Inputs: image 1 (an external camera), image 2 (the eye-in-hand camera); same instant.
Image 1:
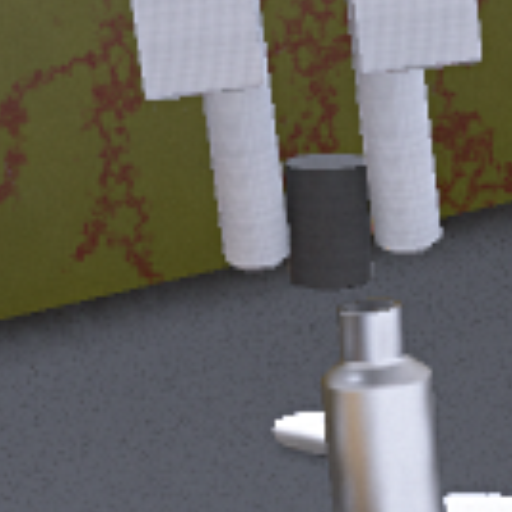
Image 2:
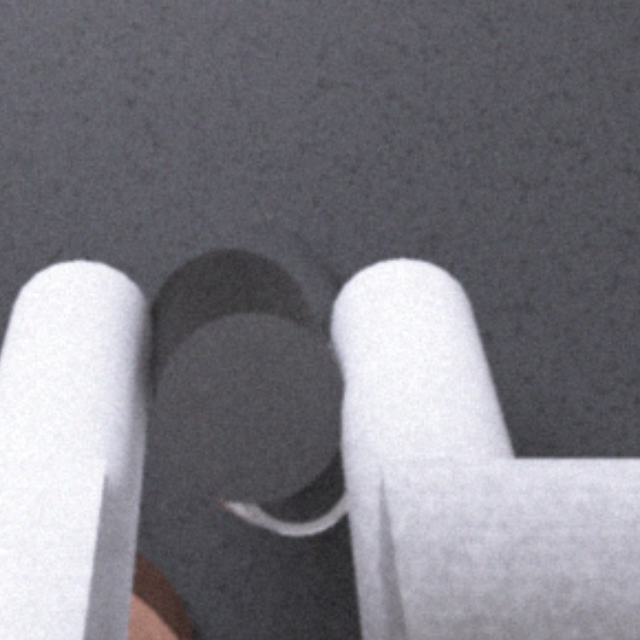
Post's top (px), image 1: (368, 305)
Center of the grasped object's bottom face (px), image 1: (330, 280)
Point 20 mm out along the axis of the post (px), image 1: (358, 206)
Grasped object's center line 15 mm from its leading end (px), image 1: (328, 208)
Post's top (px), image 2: (296, 471)
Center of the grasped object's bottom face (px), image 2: (229, 330)
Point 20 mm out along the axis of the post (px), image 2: (309, 538)
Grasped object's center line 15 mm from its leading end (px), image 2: (242, 374)
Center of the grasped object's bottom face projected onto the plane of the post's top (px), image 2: (229, 324)
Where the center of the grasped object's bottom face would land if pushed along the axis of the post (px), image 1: (332, 293)
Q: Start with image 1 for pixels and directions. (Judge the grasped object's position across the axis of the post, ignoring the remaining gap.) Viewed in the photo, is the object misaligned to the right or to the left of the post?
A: Left
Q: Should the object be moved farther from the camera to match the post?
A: No
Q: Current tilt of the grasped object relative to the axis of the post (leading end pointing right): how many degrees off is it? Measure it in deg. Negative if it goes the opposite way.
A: -4
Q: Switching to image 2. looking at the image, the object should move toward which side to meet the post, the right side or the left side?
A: the right side
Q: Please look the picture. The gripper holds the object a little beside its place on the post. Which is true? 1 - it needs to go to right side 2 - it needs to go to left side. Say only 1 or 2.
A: 1
